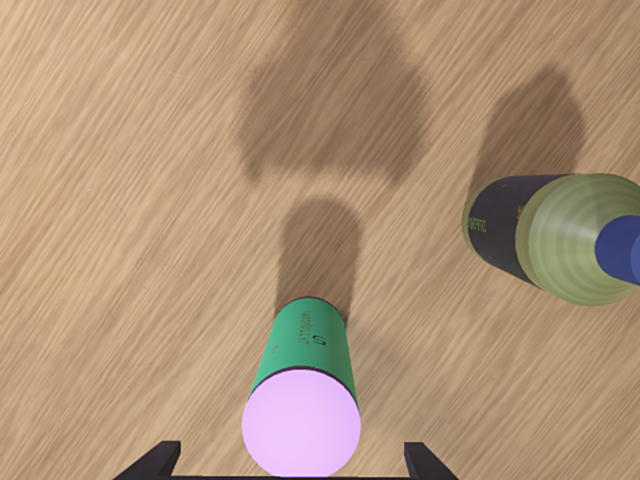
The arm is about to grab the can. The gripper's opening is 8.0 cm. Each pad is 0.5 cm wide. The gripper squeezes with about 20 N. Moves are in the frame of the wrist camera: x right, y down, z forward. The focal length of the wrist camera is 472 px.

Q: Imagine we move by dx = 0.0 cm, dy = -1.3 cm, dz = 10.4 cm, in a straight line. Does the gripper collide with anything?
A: Yes.

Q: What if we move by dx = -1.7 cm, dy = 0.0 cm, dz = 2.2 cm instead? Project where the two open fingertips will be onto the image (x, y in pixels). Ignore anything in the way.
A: (154, 422) and (351, 423)
